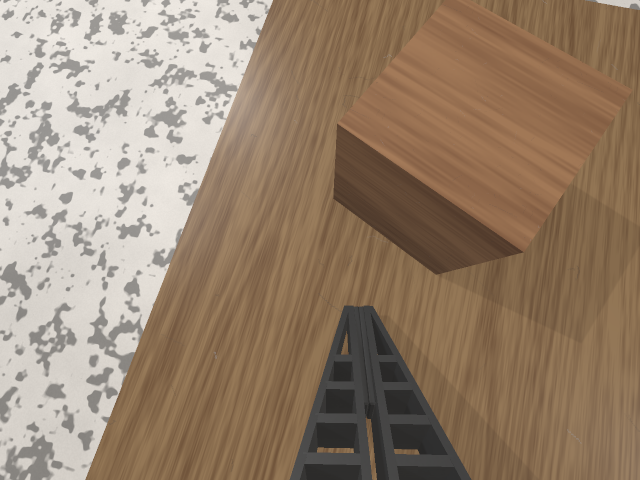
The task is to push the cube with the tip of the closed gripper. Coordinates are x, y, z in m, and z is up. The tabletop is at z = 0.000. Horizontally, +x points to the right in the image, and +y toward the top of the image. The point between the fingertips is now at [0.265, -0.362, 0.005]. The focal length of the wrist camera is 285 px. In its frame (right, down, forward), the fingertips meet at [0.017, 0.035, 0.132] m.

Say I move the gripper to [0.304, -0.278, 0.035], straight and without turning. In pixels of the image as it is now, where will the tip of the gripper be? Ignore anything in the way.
[450, 111]

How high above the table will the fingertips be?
0.035 m

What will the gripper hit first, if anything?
The cube

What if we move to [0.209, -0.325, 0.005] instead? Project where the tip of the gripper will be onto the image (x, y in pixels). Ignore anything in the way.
[241, 237]

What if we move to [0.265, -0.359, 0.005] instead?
[357, 308]

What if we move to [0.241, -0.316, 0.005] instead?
[305, 220]
